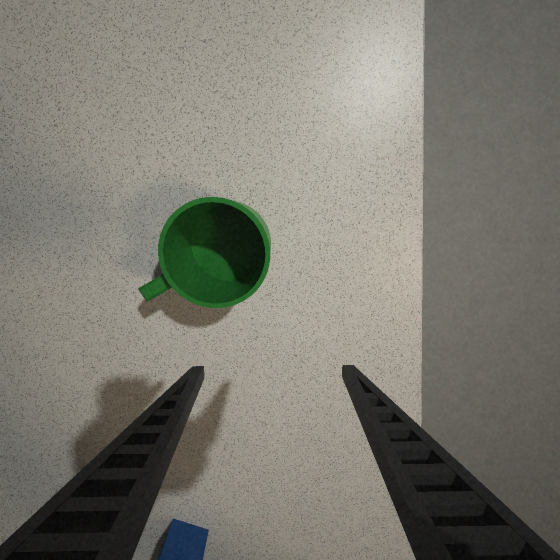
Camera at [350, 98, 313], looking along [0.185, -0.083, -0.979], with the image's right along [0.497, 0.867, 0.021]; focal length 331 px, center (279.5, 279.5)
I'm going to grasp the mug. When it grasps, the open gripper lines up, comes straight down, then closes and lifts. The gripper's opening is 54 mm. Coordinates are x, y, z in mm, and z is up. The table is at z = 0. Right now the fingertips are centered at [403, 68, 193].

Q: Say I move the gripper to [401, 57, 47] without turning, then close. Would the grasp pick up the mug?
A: No.
